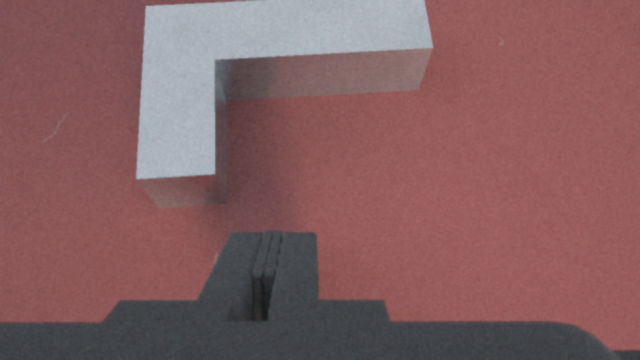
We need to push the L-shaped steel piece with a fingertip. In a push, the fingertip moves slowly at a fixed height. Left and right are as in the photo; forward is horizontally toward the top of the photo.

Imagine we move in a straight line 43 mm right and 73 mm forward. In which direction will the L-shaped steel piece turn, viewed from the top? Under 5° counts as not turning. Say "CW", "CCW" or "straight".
CCW
